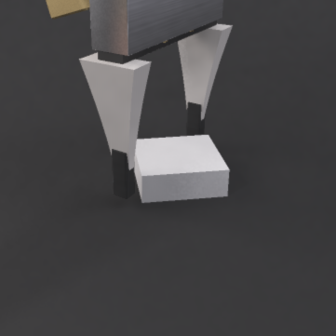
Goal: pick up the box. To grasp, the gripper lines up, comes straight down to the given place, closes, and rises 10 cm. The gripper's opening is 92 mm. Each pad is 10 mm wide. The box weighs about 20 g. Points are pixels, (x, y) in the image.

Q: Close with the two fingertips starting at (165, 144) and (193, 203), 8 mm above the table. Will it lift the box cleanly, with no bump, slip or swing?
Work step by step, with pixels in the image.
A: Way in: clear.
The fingers overlap it by 13 mm from their tips.
Width at the pads: 58 mm
Once gripped, the pads press on it head-on.
Weight: about 20 g
Center of mass: (177, 166), 0 mm horizontally from the middle of where it's gripped
The pads can hold that.
Answer: Yes.
